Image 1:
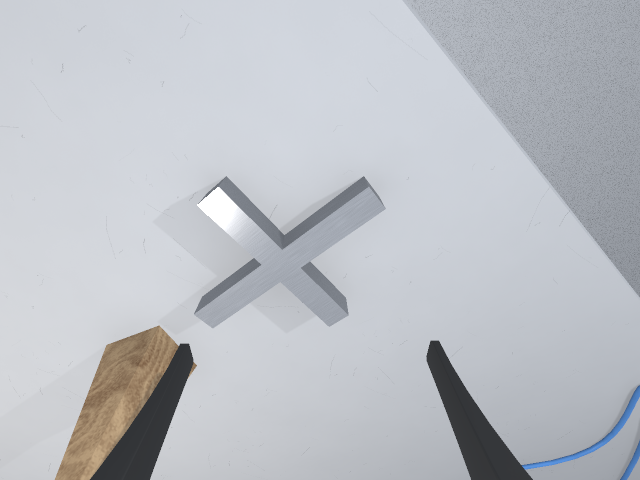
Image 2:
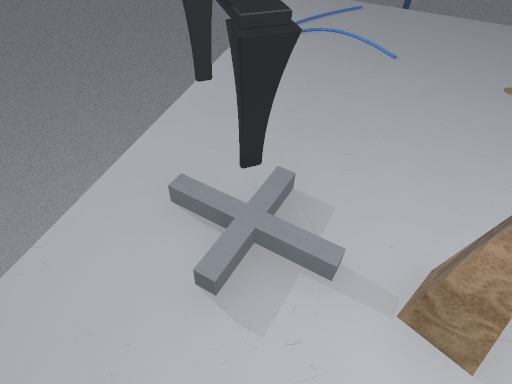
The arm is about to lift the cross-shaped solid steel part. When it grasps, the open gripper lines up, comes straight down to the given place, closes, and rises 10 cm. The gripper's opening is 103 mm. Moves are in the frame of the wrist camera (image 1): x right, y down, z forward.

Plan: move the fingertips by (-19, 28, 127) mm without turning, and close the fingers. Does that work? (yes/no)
no

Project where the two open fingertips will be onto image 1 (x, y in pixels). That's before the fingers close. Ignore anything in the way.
(231, 331) and (353, 330)
